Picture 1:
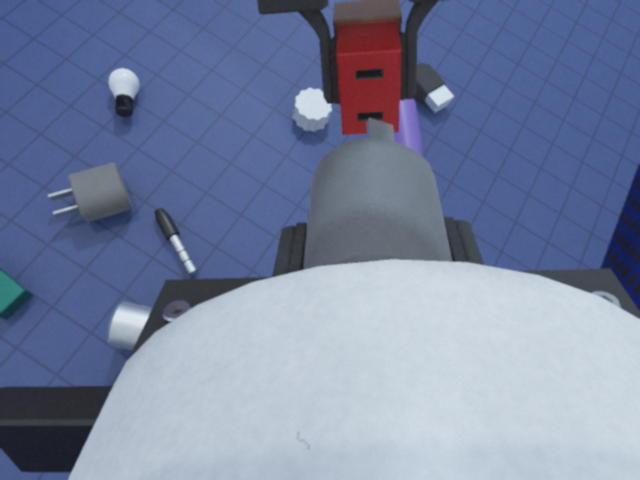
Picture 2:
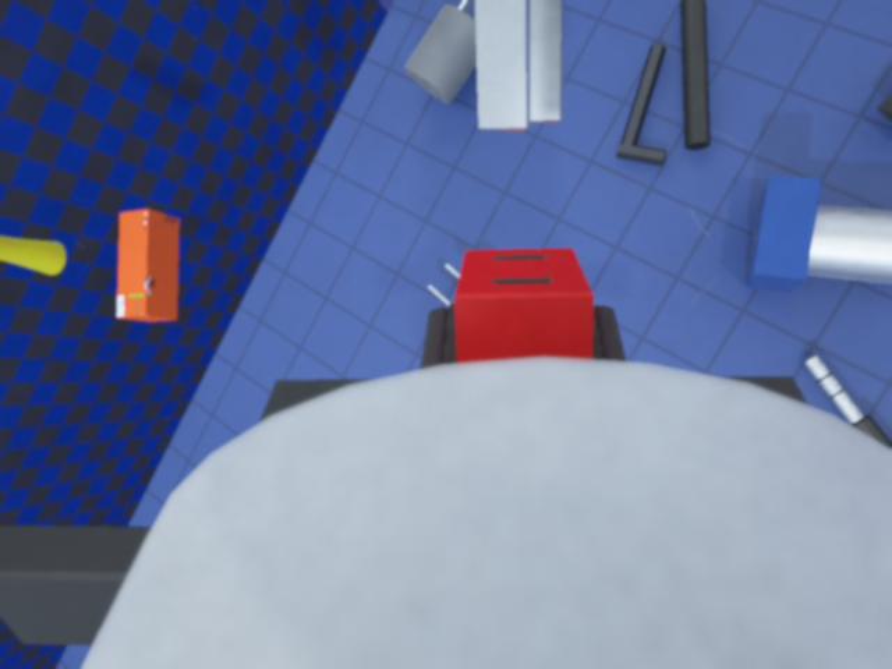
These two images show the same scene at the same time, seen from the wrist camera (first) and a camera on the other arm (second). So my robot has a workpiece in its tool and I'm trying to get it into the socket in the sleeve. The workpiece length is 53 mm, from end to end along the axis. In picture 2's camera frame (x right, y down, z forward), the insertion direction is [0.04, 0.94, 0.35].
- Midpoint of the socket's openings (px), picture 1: x=369, y=96
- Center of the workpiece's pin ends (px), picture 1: x=369, y=144
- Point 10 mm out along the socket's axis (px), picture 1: x=370, y=115
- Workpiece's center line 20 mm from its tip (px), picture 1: x=372, y=193
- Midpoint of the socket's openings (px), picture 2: x=520, y=268
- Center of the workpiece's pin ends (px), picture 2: x=523, y=126
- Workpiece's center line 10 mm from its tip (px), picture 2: x=522, y=43
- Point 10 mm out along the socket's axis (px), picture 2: x=520, y=194
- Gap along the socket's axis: 18.4 mm
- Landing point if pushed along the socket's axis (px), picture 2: x=523, y=262
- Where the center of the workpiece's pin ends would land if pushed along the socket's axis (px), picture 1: x=368, y=107

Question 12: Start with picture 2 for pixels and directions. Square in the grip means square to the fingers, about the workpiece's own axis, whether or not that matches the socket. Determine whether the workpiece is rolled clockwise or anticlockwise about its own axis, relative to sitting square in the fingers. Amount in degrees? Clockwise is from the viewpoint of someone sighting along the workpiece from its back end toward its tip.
23° clockwise

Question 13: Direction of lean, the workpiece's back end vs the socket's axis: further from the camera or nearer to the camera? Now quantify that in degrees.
1° nearer

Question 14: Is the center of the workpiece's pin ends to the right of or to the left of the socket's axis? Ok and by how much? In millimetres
0.3 mm right

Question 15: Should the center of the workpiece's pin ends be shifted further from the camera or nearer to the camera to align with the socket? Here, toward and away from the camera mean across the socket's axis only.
Nearer

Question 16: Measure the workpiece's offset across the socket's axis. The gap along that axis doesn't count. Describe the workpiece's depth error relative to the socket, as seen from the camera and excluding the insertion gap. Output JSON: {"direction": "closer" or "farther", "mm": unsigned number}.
{"direction": "farther", "mm": 3.4}

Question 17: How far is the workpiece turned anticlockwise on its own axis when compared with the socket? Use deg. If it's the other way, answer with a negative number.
-23

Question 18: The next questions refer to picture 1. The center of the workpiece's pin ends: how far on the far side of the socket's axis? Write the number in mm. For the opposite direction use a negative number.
3.4

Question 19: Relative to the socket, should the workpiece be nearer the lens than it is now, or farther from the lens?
Nearer

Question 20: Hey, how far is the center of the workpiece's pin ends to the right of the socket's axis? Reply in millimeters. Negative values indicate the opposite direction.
-0.5
